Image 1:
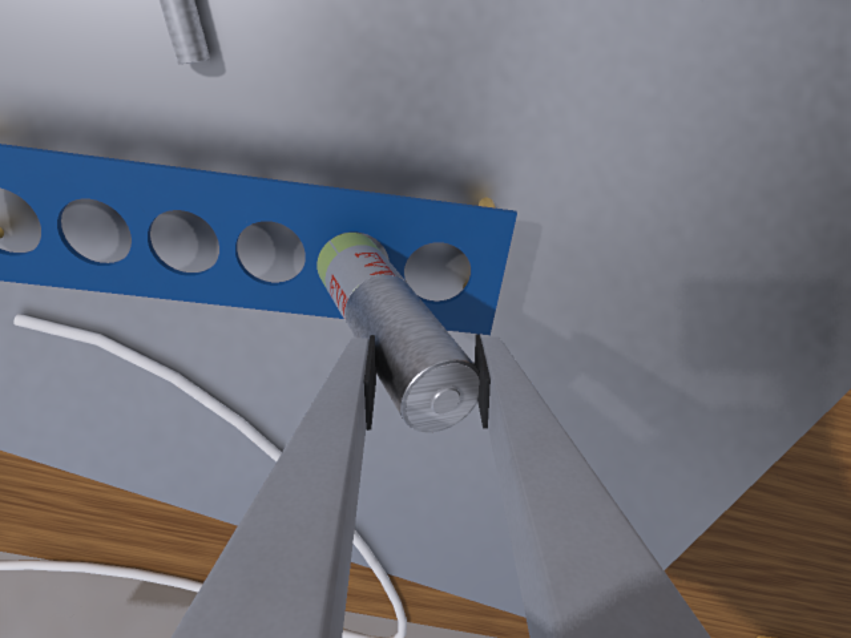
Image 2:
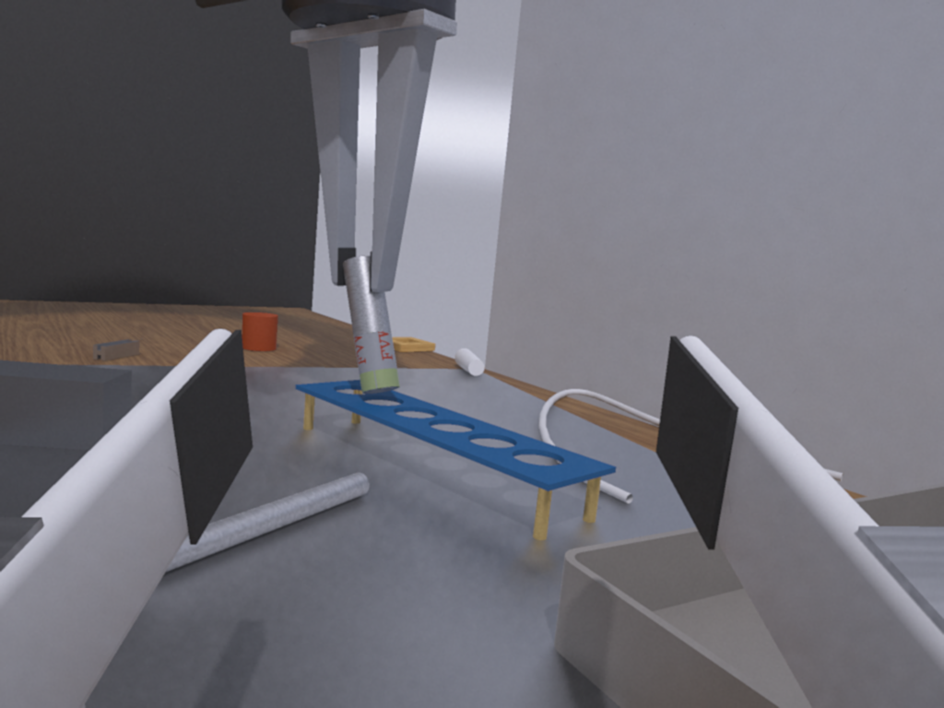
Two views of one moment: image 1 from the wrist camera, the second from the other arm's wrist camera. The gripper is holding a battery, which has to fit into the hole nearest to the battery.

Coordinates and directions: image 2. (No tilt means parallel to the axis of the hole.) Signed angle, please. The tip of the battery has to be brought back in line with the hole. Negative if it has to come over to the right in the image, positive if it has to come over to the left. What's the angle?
13.0°
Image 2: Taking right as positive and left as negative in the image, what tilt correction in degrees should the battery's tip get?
-13.0°
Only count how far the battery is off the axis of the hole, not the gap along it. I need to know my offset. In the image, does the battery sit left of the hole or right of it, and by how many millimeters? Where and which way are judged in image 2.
Left of it, 1.2 mm
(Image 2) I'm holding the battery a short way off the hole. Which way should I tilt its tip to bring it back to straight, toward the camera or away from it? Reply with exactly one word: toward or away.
away
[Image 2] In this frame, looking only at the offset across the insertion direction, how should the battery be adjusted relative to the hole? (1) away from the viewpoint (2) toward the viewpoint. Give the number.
1
